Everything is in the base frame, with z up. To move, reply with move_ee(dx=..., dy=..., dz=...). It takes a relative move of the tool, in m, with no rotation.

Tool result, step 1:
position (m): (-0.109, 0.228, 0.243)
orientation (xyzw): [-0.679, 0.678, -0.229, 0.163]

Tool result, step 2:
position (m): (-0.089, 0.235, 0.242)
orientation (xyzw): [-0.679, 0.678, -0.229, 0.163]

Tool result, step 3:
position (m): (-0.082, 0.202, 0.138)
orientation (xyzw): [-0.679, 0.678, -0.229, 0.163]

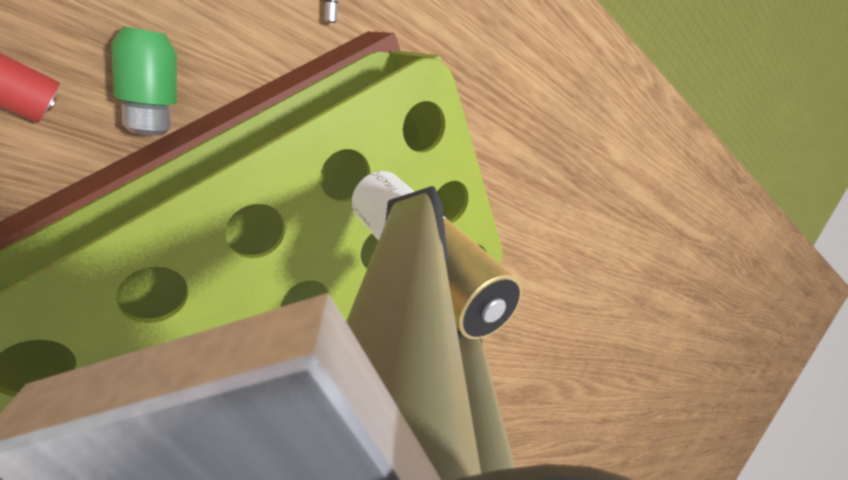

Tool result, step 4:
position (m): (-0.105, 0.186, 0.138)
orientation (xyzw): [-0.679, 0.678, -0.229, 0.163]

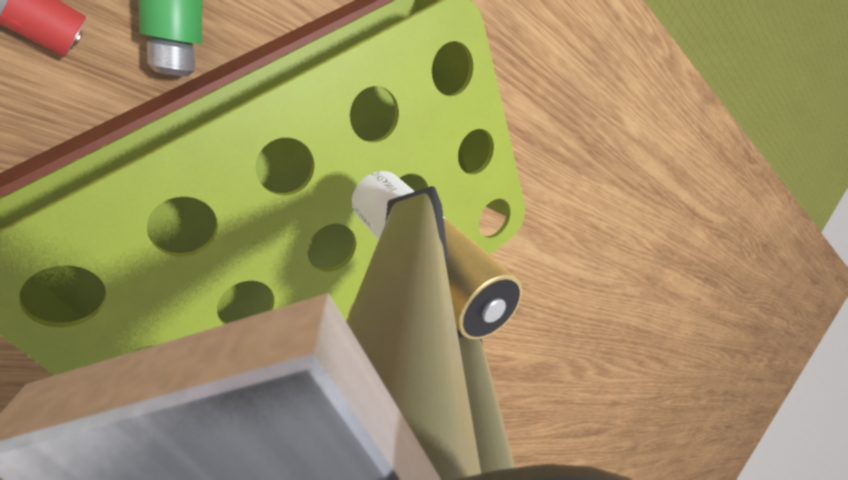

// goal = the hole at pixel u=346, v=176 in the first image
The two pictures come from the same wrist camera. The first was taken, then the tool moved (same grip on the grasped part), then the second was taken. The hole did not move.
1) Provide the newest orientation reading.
[-0.679, 0.678, -0.229, 0.163]
